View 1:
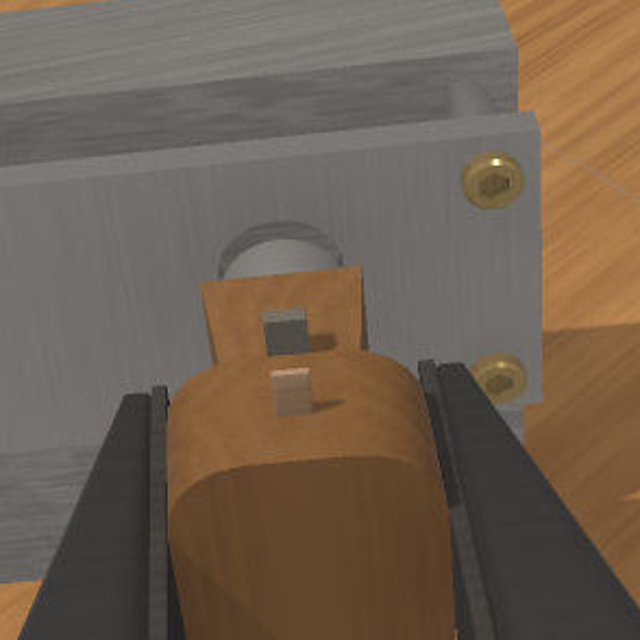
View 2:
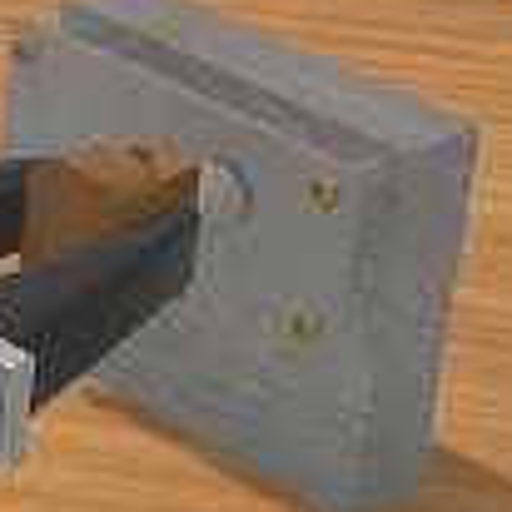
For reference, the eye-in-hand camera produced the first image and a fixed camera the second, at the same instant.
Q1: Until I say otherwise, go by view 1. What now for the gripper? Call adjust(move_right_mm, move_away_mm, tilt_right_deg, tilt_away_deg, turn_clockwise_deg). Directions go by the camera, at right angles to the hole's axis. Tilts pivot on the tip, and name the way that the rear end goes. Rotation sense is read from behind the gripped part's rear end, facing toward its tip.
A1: adjust(0.0, 0.1, 0, 0, 0)
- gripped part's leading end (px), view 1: (283,286)
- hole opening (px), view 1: (281,270)
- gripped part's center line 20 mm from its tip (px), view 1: (296,414)
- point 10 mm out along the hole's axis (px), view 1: (287,329)
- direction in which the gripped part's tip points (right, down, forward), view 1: [0.00, -0.50, 0.87]
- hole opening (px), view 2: (225,192)
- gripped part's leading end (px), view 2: (216,195)
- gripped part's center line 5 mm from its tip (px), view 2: (199,201)
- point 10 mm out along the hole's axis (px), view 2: (191,204)
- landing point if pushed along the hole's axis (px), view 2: (226,191)
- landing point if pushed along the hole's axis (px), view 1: (281,270)
